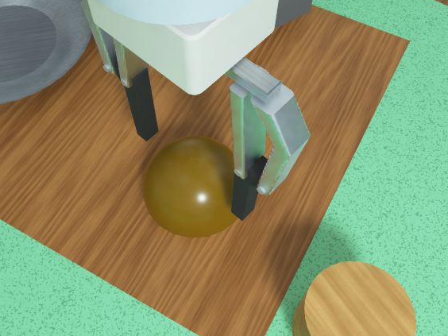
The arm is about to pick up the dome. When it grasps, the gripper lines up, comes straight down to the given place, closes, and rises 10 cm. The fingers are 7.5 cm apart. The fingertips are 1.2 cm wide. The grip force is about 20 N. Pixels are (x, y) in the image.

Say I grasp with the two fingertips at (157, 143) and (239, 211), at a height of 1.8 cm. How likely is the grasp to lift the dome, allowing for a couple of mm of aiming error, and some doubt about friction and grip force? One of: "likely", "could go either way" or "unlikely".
could go either way
